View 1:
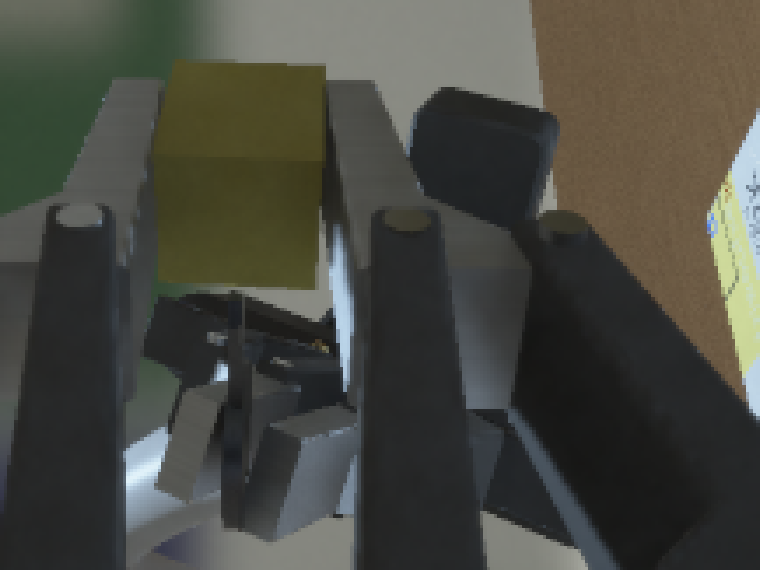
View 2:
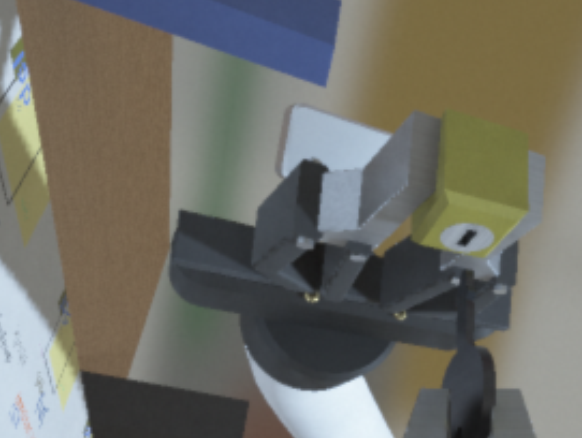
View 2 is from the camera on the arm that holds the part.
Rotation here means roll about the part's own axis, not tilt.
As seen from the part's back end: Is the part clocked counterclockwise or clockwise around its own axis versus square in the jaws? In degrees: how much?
24 deg clockwise
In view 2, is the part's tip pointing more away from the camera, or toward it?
away
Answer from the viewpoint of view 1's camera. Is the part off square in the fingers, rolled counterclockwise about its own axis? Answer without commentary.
yes
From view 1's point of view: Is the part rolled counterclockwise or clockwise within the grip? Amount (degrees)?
24 deg counterclockwise
